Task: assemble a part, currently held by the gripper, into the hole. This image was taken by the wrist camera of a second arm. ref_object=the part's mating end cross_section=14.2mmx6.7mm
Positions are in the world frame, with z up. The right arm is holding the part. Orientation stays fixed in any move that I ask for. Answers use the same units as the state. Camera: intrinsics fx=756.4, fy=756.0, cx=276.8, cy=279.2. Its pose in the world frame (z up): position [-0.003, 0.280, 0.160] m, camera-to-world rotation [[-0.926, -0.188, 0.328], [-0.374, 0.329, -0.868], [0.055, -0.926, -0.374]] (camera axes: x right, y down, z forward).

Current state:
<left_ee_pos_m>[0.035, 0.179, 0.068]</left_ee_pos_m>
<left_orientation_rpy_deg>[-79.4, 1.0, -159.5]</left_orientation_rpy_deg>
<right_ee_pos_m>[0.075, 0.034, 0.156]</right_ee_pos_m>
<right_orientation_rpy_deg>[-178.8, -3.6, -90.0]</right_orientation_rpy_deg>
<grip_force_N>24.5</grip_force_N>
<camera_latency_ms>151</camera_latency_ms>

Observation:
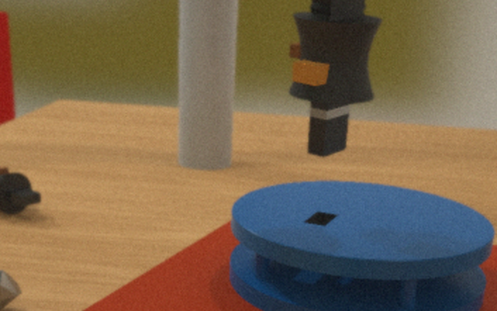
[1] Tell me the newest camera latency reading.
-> 151 ms
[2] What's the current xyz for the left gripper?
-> [0.035, 0.179, 0.068]
